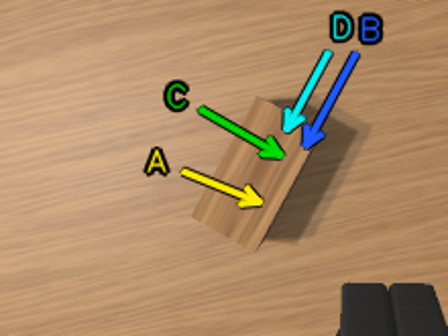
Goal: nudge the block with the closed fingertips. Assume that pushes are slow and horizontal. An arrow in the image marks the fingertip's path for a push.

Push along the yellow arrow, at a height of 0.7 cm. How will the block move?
It slides, and turns counterclockwise by about 55° (seen from above).
